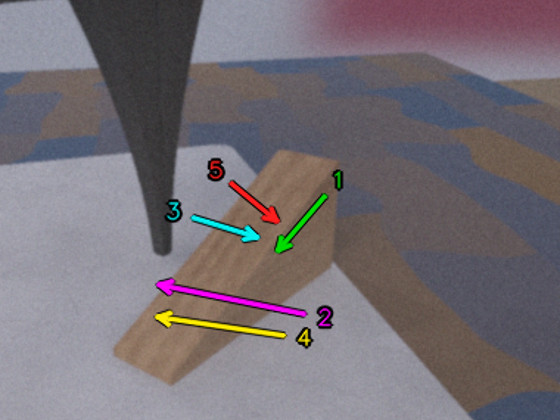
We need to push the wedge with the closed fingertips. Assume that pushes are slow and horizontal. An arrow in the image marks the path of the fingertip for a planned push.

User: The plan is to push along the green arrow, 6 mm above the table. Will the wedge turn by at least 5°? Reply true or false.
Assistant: false
